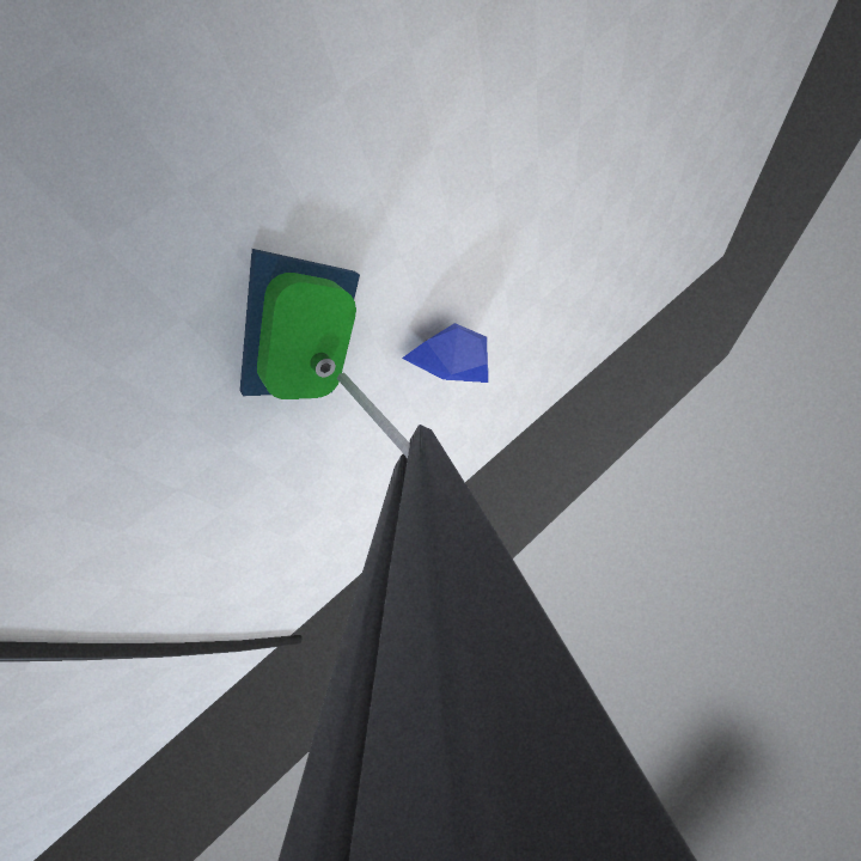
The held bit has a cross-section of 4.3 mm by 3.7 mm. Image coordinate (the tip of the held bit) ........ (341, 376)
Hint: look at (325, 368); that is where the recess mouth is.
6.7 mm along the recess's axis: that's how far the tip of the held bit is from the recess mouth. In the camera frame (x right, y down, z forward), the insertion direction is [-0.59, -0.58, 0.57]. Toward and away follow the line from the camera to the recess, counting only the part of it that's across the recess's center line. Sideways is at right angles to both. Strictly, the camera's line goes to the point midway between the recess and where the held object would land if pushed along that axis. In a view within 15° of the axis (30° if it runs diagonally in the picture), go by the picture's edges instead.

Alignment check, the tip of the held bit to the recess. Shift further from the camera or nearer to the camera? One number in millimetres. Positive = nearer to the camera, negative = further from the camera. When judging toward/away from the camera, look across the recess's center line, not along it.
2.7

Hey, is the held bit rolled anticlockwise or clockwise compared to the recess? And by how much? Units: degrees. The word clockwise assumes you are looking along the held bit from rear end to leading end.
Can't tell exactly from this view: somewhere between 23° clockwise and 8° anticlockwise. I'd look again from closer, or from another side.
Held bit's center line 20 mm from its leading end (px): (367, 405)
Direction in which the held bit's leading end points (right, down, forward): [-0.59, -0.58, 0.57]
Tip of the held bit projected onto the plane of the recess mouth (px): (333, 368)
